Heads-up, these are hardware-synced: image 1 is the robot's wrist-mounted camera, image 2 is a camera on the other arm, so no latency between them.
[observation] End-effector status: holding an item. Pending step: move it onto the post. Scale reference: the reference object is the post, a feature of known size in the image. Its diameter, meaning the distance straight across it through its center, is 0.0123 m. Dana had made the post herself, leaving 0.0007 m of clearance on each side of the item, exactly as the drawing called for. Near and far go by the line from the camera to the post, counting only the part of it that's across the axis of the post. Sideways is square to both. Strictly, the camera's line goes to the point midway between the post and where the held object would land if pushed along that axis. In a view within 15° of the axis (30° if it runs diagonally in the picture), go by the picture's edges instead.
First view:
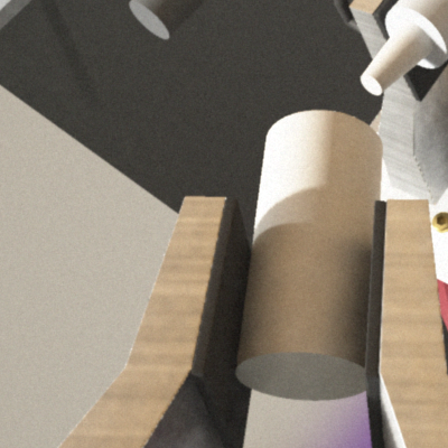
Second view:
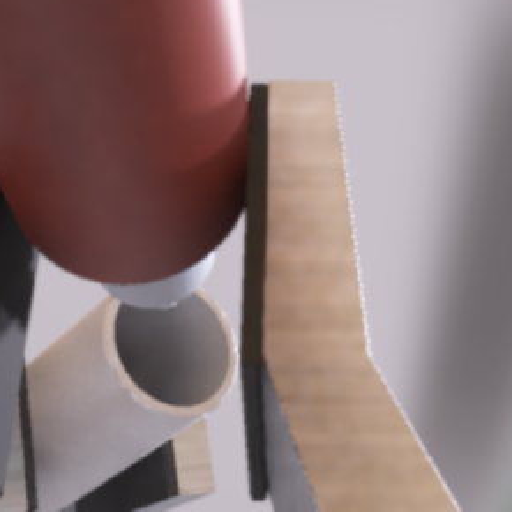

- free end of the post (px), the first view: (371, 84)
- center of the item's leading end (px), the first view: (325, 145)
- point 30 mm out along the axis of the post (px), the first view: (228, 234)
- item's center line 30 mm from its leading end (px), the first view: (307, 349)
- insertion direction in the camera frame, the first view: [0.59, -0.69, 0.41]
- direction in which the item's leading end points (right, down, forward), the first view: [0.03, -0.85, 0.53]
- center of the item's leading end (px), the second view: (173, 342)
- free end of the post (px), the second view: (163, 290)
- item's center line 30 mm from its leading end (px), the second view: (47, 436)
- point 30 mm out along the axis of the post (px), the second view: (187, 377)
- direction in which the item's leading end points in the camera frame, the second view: [0.55, -0.50, -0.67]
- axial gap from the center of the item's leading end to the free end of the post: 11.1 mm
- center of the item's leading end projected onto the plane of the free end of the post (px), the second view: (163, 307)
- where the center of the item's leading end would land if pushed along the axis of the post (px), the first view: (373, 93)
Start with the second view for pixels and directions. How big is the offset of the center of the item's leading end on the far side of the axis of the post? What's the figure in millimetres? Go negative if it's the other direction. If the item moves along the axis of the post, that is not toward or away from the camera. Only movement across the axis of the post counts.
-1.6
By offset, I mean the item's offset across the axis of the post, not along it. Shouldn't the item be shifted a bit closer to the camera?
No
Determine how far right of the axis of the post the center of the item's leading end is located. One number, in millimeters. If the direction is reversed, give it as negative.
-0.5
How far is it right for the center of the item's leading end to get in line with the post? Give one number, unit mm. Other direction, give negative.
0.5
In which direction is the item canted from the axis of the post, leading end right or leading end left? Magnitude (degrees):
right, 35 degrees
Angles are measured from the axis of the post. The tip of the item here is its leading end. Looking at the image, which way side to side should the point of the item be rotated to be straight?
Left
